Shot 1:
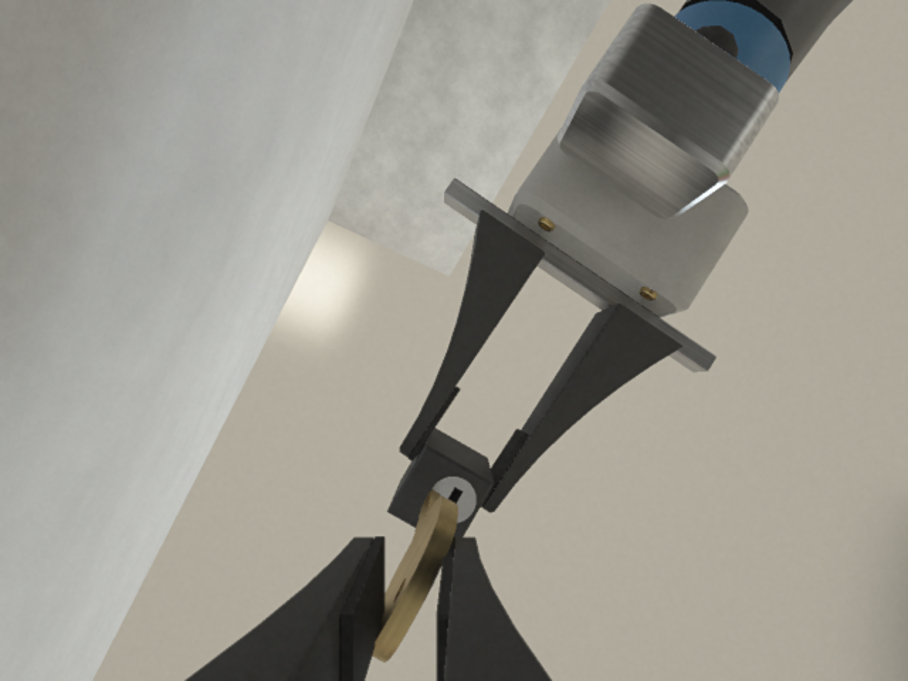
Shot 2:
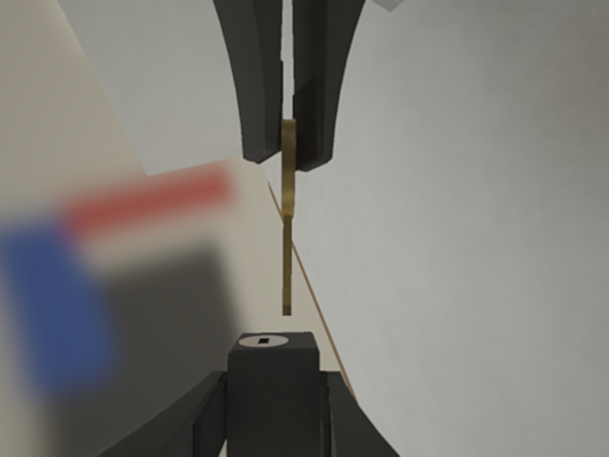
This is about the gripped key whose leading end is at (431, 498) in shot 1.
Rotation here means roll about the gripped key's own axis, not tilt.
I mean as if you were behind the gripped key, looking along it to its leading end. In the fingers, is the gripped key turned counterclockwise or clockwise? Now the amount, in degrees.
Clockwise, 29°
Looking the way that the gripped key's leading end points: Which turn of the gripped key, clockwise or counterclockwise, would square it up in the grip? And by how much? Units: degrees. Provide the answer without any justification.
Counterclockwise, 29°
